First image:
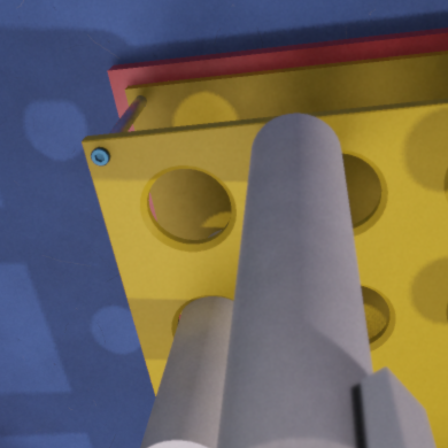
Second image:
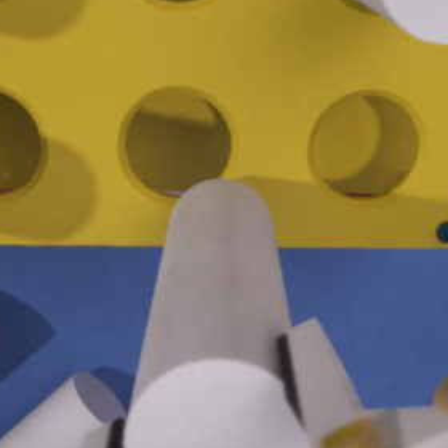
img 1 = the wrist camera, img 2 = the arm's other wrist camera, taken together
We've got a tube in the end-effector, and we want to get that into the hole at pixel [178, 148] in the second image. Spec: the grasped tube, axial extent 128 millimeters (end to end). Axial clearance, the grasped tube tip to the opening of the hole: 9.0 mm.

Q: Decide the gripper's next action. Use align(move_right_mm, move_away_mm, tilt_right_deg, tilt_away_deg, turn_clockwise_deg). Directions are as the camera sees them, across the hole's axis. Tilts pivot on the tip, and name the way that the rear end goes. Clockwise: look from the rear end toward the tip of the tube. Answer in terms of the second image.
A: align(-11.0, -20.6, 2, 3, 0)
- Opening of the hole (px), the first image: (338, 195)
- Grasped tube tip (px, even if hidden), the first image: (296, 154)
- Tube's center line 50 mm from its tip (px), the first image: (297, 239)
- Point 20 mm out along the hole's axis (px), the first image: (339, 223)
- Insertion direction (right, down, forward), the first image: [0.03, -0.49, 0.87]
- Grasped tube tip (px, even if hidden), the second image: (220, 229)
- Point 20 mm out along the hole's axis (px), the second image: (177, 166)
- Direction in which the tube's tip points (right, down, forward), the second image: [-0.01, -0.38, 0.93]
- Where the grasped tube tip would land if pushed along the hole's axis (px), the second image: (220, 219)
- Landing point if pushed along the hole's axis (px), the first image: (297, 144)

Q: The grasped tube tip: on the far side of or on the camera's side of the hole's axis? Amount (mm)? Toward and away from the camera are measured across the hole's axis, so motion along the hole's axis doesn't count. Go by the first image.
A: Camera's side, 19 mm

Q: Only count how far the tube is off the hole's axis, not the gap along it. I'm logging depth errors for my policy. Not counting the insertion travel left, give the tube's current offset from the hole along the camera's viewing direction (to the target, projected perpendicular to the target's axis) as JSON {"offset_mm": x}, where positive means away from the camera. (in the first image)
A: {"offset_mm": -19}

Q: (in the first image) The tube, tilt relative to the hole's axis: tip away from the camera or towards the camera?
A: Towards
